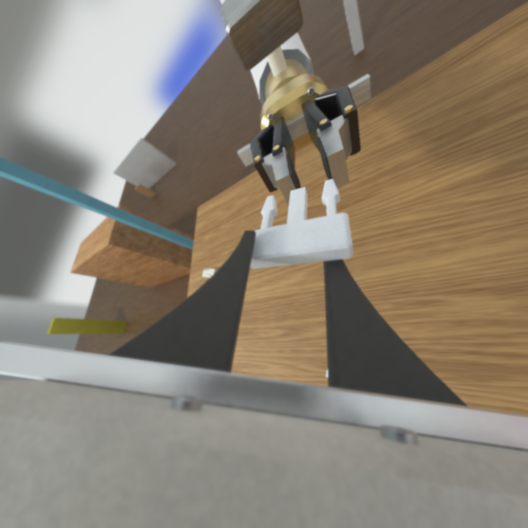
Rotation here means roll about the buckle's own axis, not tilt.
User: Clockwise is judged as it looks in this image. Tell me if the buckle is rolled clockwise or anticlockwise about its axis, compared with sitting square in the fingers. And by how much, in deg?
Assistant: anticlockwise, 25 degrees
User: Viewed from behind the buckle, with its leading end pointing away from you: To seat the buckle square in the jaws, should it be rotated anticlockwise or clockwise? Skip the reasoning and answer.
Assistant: clockwise
